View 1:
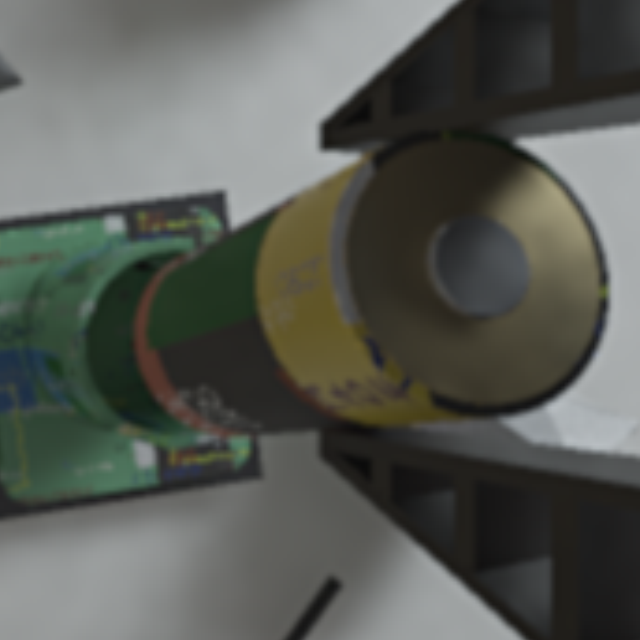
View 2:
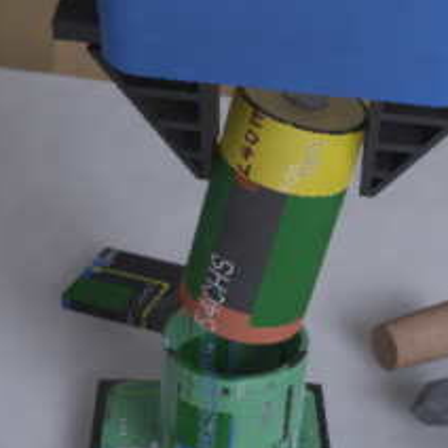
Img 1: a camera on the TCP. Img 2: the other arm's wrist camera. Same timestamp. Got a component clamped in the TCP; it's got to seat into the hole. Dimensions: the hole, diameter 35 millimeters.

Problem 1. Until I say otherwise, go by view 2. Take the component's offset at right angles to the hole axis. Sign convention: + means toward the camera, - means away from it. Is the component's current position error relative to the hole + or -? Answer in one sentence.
The error is +.

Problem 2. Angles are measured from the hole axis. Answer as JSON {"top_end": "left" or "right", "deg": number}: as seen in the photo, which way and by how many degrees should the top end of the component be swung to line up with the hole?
{"top_end": "left", "deg": 11}

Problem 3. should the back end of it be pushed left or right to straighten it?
left

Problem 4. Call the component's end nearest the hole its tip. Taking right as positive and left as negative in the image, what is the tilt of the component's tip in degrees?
-11°

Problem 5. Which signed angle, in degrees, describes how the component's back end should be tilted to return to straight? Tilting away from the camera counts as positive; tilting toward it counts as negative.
+2°

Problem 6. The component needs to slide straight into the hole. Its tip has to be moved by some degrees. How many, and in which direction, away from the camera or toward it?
2 degrees, toward the camera.

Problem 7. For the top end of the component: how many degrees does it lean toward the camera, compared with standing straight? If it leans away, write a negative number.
+2°
